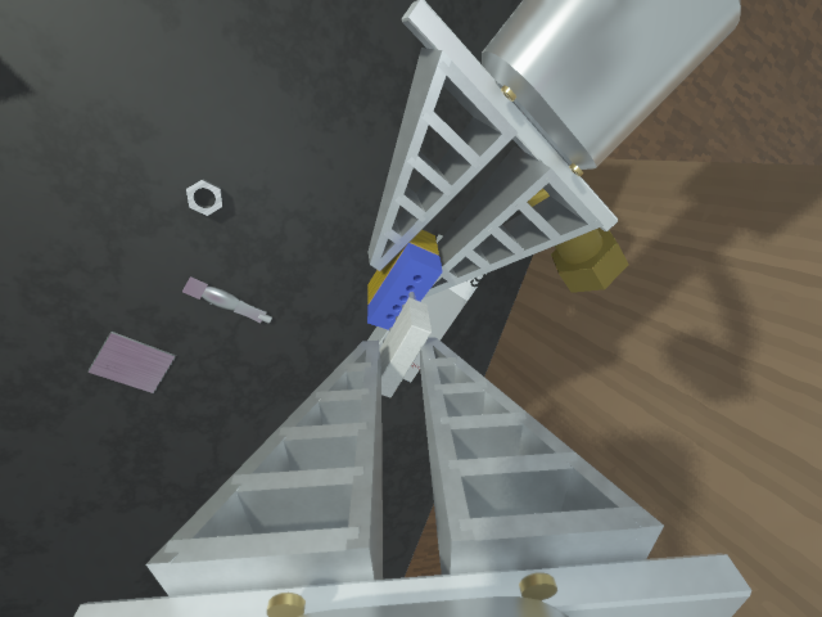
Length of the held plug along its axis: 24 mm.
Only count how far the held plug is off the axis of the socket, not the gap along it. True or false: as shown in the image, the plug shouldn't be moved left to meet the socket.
True
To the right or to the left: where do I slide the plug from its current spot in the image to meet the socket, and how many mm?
To the right, 2.2 mm
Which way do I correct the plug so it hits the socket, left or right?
right
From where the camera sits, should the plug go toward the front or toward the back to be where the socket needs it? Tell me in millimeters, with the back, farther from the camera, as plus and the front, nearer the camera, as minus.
+1.5 mm
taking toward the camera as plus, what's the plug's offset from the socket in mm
+1.5 mm
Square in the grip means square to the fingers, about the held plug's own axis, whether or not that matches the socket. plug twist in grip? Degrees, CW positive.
+28°
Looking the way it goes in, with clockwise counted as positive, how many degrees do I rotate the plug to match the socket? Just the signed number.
+2
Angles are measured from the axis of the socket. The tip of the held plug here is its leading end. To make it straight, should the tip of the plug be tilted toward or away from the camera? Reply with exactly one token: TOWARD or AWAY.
TOWARD
